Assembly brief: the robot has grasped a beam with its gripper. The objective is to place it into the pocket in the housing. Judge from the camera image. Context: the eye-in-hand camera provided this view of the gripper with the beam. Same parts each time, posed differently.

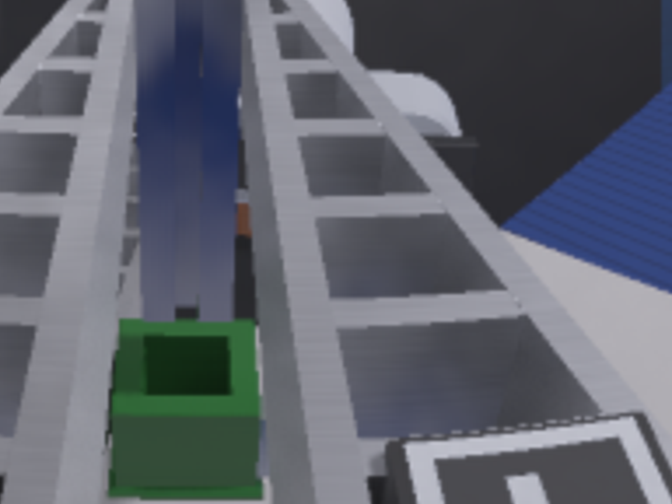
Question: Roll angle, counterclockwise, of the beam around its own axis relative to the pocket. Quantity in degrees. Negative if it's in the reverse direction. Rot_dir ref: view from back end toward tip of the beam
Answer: 0
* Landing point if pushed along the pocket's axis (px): (186, 364)

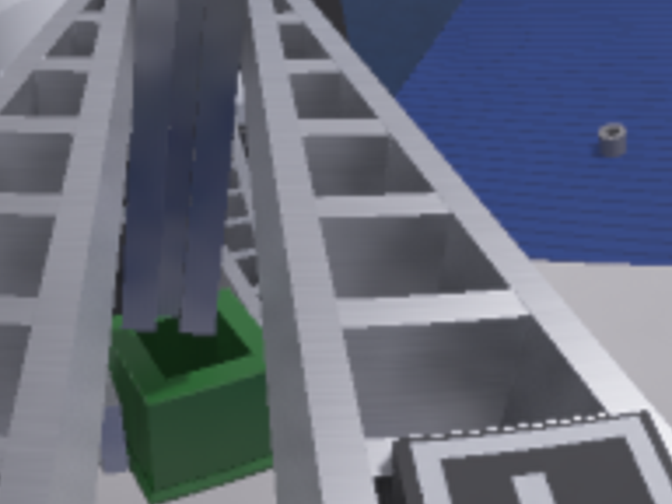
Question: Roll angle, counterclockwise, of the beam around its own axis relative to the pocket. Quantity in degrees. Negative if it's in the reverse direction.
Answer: -23
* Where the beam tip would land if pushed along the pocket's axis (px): (171, 347)

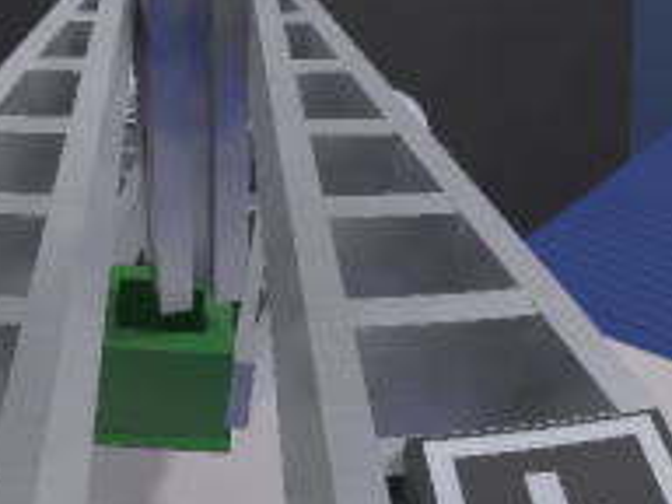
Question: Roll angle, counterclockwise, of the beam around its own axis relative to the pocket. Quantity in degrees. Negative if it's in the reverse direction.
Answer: 13
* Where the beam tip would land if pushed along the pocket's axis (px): (190, 309)
